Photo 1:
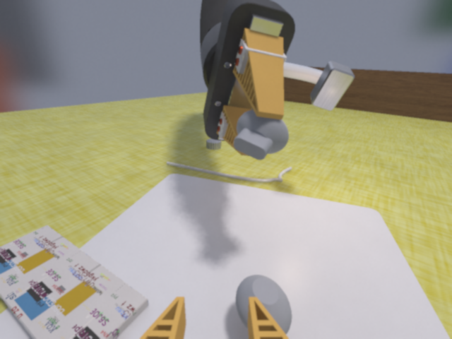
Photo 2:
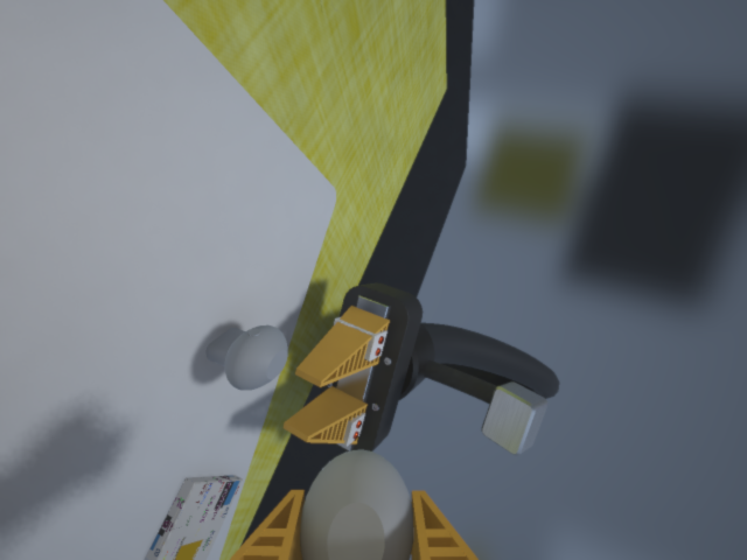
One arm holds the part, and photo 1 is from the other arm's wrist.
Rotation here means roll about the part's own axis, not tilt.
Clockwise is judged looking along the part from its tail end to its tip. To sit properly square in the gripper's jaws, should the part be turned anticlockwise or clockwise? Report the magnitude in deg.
anticlockwise, 4 deg
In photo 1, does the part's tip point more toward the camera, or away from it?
toward
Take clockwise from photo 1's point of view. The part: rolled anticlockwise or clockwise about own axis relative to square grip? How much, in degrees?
anticlockwise, 4 deg
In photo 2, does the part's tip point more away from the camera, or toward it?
away
